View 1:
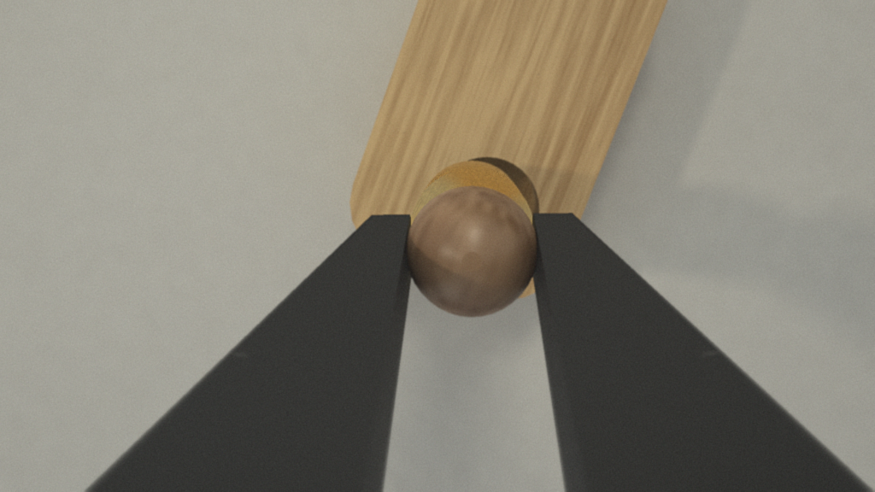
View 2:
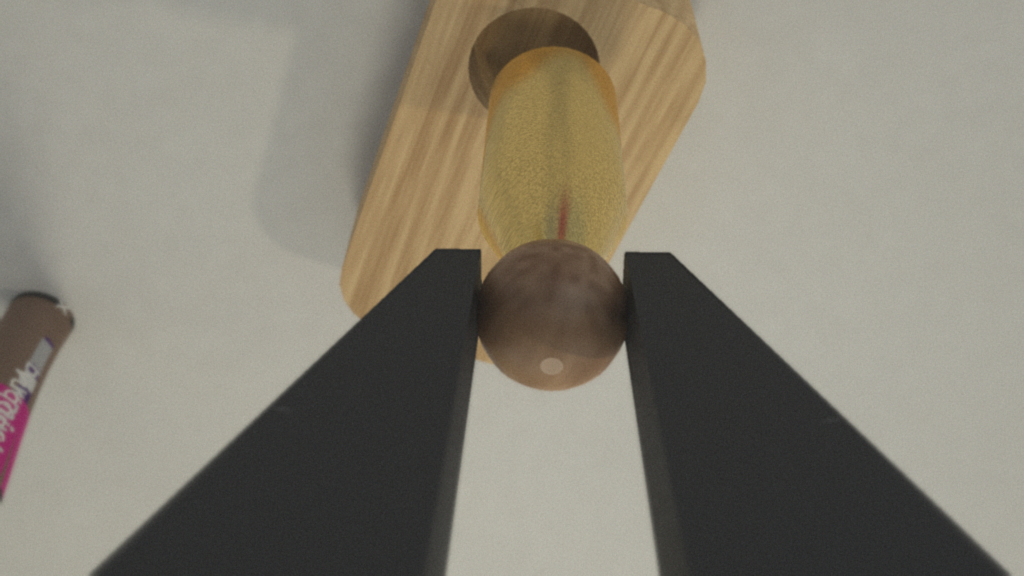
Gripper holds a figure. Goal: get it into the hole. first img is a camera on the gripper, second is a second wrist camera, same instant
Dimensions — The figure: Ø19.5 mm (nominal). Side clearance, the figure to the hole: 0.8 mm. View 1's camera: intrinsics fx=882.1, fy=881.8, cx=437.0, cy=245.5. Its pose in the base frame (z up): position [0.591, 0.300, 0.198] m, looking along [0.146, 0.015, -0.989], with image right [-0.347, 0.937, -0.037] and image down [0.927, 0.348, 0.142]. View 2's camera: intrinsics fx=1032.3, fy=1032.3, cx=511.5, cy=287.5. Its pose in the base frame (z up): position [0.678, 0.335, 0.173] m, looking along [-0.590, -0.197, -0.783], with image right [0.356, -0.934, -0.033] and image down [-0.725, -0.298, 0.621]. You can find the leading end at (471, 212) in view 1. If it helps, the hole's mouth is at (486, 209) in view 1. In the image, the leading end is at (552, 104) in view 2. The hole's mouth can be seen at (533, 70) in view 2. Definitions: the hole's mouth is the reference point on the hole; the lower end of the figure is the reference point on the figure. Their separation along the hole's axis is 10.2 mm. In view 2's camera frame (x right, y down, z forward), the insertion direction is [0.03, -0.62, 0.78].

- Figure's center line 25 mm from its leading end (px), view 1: (471, 228)
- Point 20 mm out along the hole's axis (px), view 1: (488, 221)
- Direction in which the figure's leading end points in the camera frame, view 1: [0.04, -0.14, 0.99]
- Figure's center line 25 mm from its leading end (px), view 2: (552, 194)
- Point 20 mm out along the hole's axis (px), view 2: (531, 133)
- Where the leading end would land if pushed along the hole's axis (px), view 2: (552, 73)
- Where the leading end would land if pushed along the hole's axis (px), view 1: (471, 206)
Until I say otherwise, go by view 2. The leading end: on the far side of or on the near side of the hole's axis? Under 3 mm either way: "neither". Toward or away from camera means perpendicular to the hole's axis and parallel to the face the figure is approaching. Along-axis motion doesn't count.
neither
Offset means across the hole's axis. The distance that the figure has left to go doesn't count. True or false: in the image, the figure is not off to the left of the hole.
True
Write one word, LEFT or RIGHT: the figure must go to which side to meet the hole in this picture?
LEFT
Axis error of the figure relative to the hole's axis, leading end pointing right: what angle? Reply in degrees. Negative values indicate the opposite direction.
0
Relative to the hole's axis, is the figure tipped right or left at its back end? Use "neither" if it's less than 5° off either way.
neither
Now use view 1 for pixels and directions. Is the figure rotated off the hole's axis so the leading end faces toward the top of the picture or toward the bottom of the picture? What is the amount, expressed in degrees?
0°
